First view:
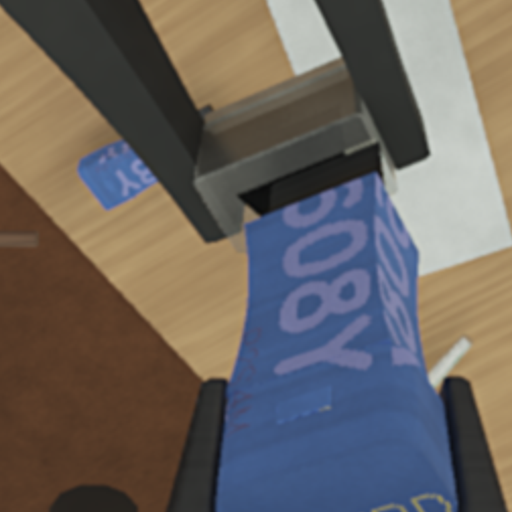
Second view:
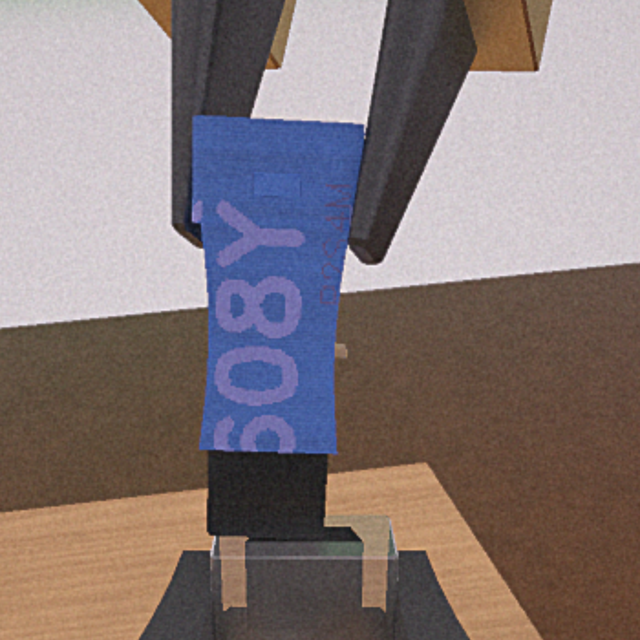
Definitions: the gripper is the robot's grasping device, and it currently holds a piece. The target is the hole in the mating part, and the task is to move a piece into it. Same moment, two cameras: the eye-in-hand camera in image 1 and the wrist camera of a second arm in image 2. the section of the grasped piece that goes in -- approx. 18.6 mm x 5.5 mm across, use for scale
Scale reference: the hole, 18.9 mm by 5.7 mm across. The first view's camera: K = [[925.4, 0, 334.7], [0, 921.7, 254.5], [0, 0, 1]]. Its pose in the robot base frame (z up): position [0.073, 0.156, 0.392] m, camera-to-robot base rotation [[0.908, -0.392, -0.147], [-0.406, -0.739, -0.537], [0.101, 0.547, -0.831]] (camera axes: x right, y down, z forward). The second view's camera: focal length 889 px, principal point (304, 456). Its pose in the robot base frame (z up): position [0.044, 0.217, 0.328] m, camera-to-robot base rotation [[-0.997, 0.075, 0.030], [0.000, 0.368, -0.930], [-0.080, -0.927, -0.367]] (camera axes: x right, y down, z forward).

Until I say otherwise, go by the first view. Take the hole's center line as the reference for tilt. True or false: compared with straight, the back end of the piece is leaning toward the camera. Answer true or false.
false
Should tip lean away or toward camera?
away
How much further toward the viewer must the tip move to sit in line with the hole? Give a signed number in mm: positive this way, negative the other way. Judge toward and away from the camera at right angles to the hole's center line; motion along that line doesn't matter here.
-2.5
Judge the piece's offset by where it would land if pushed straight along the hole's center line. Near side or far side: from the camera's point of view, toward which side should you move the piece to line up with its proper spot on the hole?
Far side
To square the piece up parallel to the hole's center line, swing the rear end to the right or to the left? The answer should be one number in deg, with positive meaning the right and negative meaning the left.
1
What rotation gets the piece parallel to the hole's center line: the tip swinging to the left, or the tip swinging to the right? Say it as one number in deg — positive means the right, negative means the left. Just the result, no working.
-1
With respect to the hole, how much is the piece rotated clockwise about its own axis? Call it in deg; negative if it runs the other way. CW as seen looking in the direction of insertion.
-2
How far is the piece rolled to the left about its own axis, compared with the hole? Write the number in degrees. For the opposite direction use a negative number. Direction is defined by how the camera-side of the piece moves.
2
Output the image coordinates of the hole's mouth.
(296, 187)
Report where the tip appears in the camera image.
(332, 175)
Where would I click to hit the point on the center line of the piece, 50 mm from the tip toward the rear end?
(335, 420)
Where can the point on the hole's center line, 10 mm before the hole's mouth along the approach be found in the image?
(296, 222)
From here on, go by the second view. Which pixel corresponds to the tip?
(265, 531)
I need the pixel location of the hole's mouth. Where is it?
(304, 534)
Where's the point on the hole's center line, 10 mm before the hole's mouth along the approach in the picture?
(304, 477)
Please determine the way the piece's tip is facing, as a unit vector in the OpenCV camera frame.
[-0.04, 0.95, 0.31]
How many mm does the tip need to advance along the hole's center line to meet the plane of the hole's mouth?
0.6 mm
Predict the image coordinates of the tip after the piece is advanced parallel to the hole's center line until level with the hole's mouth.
(265, 534)
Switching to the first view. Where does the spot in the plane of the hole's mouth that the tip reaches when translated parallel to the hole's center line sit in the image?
(332, 173)
